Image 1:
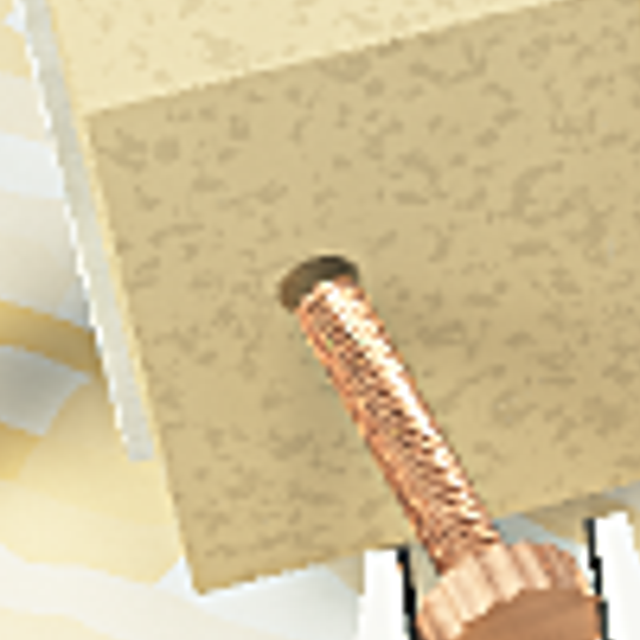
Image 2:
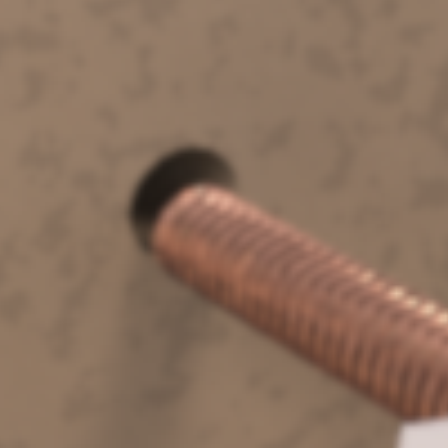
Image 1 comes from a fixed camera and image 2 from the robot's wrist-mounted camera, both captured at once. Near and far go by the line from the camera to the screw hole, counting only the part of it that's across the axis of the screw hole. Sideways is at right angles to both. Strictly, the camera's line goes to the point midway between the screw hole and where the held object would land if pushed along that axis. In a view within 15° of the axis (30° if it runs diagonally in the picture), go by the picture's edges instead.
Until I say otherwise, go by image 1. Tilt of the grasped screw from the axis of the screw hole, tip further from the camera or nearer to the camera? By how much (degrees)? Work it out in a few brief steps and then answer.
If it were straight, the grasped screw would be seen about 48° from end-on
It's seen about 49° from end-on
Its tail end leans 49 - 48 = 1° further from the camera, so its tip points nearer to the camera
Answer: 1 degree nearer
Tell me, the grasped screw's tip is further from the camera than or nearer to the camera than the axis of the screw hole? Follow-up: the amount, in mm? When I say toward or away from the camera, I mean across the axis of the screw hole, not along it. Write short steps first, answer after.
Image 1: tip at (329, 303), screw hole at (320, 286)
Image 2: tip at (194, 232), screw hole at (184, 203)
Let g be the gap along the axis, d the offset away from image 1's camera, and s the offset to the right in image 1
s ≈ 0.4 mm
In image 1 it looks 2.1 mm out along the axis: 0.74 g + 0.67 d = 2.1
In image 2 it looks 1.2 mm across the axis (down is positive): 0.71 d - 0.7 s = 1.2
Solving: g = 1.0 mm, d = 2.1 mm
Answer: 2.1 mm further
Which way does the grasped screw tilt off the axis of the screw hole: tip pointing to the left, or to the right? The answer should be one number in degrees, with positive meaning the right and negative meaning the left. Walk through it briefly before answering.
Tip at (329, 303)
50 mm back along its center line: (503, 616)
If it were straight, that would be at (433, 638)
The difference has a component of 73.4 px to the right
At about 9.57 px/mm, that's 73.4 / 9.57 = 7.7 mm
Its tail end leans asin(7.7 / 50) = 9° that way, so its tip points to the left
Answer: -9
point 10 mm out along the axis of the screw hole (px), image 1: (340, 351)
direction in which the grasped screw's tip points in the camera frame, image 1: [-0.48, -0.66, 0.58]
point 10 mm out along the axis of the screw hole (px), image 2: (240, 248)
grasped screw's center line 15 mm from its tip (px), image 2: (309, 298)
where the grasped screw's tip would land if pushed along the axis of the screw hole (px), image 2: (189, 228)
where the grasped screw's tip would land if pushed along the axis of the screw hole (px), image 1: (327, 298)
